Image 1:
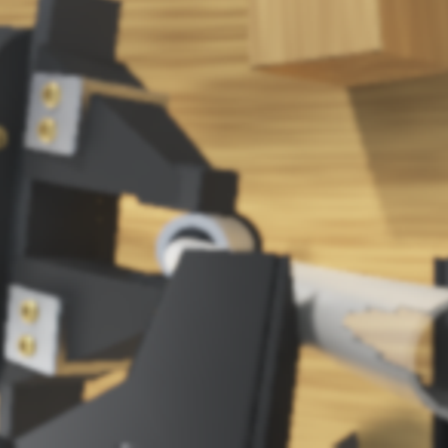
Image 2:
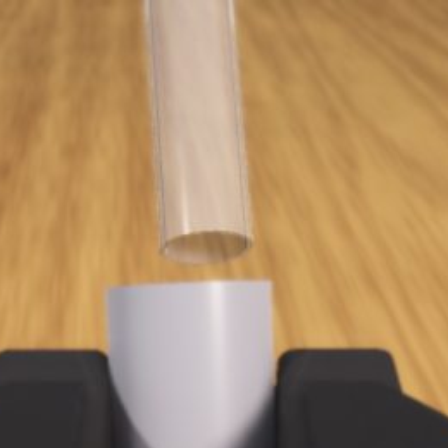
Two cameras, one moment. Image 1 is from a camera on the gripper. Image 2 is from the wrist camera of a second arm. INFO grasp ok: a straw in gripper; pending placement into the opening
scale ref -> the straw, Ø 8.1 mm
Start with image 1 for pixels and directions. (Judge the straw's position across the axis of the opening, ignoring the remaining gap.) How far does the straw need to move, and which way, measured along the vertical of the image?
2 mm toward the top

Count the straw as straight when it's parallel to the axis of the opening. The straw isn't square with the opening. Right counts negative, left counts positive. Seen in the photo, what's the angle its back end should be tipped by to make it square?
18°
